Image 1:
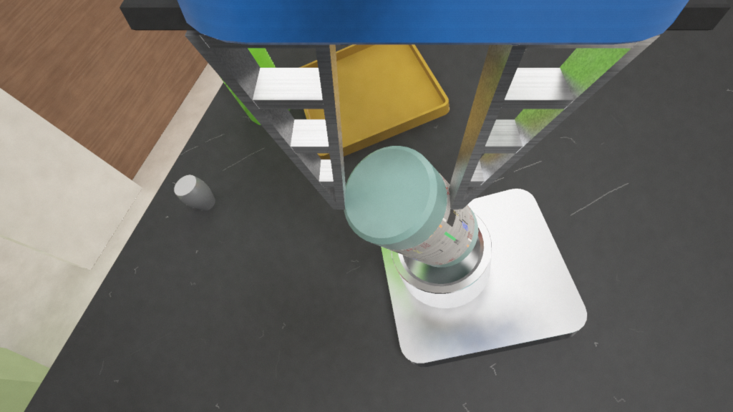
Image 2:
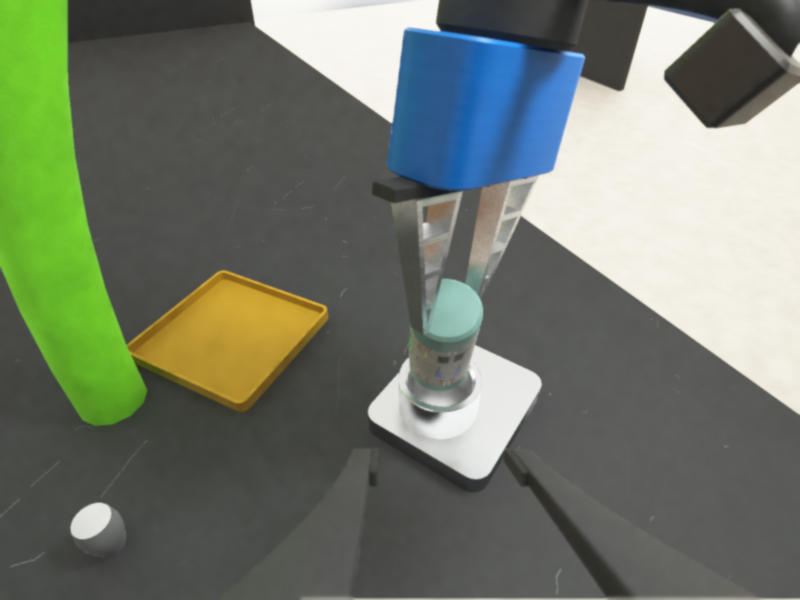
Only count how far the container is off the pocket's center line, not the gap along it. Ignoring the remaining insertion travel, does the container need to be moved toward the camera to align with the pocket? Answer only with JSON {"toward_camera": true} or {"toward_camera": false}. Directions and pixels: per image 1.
{"toward_camera": true}
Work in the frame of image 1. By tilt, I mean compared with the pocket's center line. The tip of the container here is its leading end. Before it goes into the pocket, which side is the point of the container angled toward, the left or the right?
It's angled toward the right.
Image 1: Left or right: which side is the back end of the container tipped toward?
Left
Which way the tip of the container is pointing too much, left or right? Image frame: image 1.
It points too much to the right.
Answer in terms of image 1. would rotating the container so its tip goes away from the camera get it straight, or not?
no
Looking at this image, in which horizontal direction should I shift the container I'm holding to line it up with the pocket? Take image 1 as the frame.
To the left.
